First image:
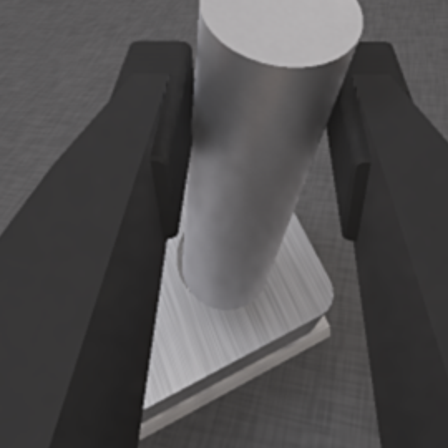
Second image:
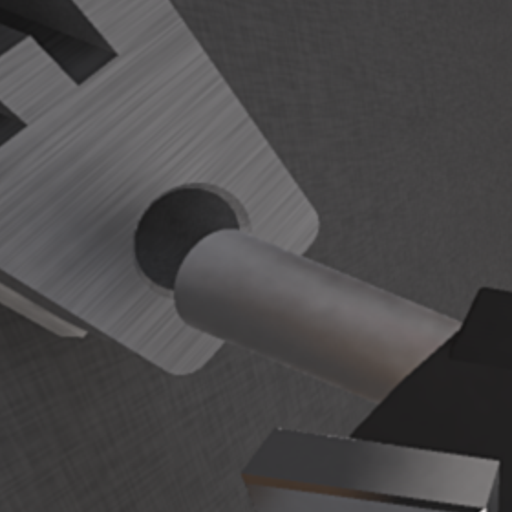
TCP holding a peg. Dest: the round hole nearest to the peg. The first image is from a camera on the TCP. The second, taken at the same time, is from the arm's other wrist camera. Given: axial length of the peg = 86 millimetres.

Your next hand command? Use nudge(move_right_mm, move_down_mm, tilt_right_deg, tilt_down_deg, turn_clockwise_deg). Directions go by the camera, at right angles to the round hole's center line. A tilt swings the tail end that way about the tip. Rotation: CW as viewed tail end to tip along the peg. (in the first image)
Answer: nudge(-0.9, -5.9, -6, 8, 0)
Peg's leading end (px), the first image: (226, 264)
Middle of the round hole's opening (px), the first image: (224, 254)
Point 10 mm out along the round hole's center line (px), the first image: (223, 244)
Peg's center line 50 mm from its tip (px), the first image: (249, 154)
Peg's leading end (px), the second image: (220, 280)
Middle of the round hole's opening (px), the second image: (197, 243)
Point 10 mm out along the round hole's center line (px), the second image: (234, 260)
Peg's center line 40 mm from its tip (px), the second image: (401, 355)
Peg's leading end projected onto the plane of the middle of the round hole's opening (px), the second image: (172, 258)
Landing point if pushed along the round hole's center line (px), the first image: (226, 276)
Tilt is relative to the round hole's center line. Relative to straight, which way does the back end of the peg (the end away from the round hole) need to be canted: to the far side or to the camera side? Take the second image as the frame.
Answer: Camera side
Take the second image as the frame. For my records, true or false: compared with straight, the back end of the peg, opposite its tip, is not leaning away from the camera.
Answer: False
